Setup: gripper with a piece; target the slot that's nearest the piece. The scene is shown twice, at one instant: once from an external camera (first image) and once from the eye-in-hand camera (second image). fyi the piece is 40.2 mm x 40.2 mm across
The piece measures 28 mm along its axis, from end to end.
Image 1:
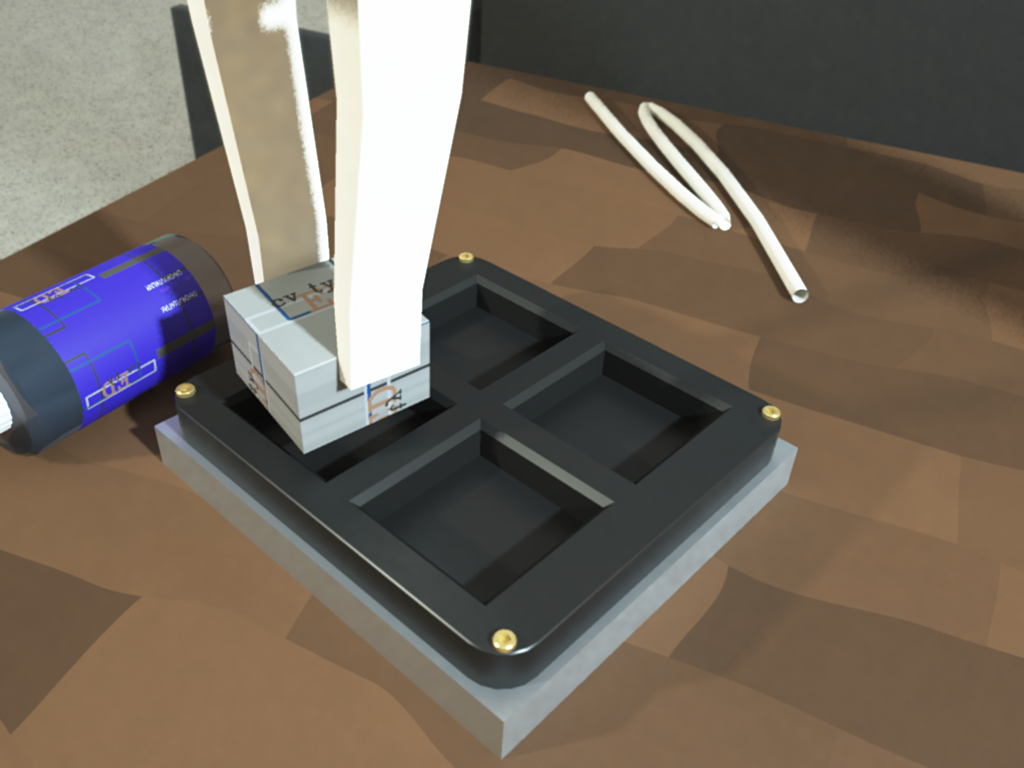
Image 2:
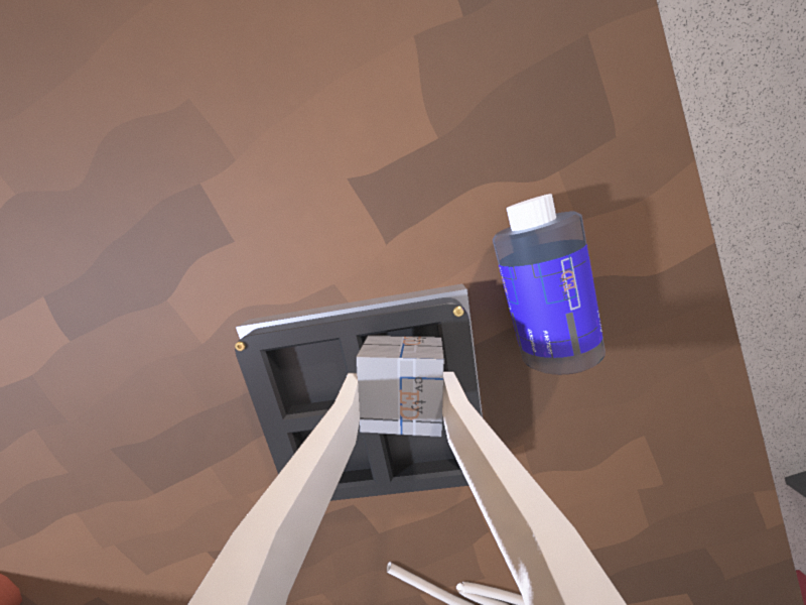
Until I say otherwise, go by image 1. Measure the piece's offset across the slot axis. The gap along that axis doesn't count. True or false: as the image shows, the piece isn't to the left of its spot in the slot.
False
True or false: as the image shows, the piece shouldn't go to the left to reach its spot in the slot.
True
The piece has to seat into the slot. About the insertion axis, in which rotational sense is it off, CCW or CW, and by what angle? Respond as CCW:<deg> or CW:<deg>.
CW:9
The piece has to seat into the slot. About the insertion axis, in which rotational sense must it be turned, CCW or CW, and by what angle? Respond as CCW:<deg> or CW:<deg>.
CCW:9
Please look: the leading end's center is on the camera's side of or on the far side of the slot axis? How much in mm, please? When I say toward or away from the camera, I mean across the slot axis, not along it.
Camera's side, 1.2 mm
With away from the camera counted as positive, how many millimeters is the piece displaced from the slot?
-1.2 mm
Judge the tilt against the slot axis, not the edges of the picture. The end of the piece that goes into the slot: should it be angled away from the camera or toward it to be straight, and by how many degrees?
Toward the camera, 4°
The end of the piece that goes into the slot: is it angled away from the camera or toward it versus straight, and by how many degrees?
Away from the camera, 4°
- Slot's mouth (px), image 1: [339, 402]
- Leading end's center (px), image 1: [332, 385]
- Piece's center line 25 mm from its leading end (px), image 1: [326, 316]
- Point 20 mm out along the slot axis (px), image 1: [334, 346]
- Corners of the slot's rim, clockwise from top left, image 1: [228, 401], [349, 341], [448, 403], [326, 476]
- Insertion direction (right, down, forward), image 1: [-0.05, 0.80, 0.60]
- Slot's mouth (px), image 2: [405, 366]
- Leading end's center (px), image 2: [404, 370]
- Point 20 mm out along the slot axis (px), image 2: [405, 385]
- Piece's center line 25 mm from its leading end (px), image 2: [400, 394]
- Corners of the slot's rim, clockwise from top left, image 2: [360, 337], [438, 325], [448, 394], [375, 404]
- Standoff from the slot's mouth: 7.4 mm
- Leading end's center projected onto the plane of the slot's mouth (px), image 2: [404, 363]
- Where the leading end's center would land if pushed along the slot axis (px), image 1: [334, 405]
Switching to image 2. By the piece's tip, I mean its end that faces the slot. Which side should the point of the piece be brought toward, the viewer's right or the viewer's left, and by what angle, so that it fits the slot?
The viewer's left, 4°
